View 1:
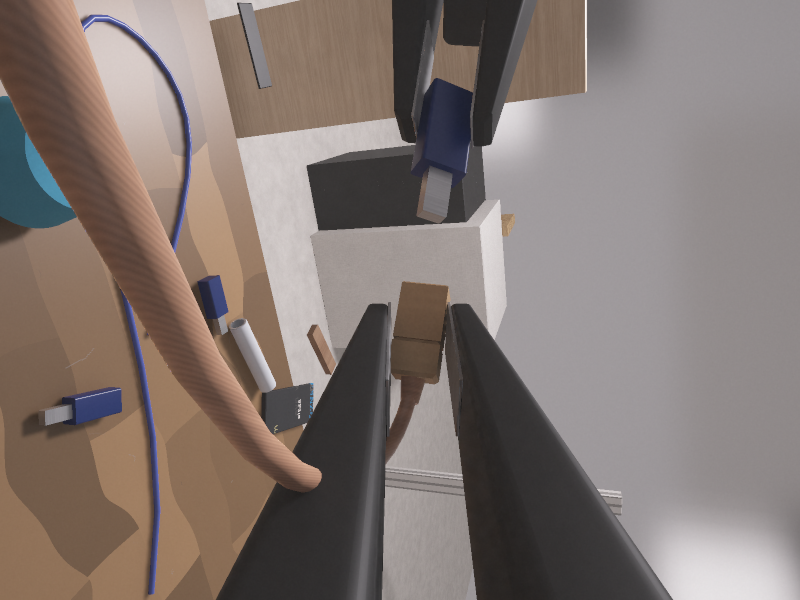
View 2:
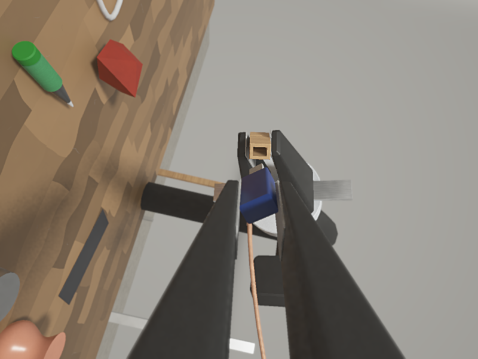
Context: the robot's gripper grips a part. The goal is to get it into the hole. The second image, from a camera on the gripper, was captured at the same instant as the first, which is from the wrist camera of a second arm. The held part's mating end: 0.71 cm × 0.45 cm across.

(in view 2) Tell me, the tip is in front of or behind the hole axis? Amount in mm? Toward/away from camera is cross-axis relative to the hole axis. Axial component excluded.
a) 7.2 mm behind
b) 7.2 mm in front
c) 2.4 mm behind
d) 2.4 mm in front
c
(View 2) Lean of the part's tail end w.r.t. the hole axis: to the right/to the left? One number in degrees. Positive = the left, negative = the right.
0.4
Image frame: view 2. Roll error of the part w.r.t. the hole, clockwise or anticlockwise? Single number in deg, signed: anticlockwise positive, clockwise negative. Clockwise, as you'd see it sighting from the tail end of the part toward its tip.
28.8
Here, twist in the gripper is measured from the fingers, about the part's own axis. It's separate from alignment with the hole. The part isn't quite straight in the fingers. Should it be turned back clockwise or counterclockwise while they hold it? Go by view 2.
It should be turned back clockwise, 28.8 degrees.
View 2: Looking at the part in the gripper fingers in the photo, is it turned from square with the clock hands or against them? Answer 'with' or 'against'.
against
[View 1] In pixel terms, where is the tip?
(431, 216)
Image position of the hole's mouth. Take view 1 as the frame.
(427, 289)
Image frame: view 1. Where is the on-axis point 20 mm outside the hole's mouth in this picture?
(437, 222)
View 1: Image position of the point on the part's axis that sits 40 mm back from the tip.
(449, 98)
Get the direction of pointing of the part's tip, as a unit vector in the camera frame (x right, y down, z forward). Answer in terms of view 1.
[-0.15, 0.93, -0.33]
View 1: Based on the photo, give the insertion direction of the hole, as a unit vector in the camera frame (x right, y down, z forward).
[-0.16, 0.93, -0.32]
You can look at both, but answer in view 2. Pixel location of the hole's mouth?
(260, 151)
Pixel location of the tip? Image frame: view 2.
(257, 169)
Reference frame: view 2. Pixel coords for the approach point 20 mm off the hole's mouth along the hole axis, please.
(260, 165)
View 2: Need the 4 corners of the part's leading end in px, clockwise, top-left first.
(249, 168), (262, 163), (265, 170), (253, 176)
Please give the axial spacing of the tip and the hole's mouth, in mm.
20.0 mm
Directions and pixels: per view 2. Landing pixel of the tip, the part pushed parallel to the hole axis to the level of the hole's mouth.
(257, 155)
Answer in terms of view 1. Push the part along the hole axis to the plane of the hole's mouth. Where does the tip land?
(420, 285)
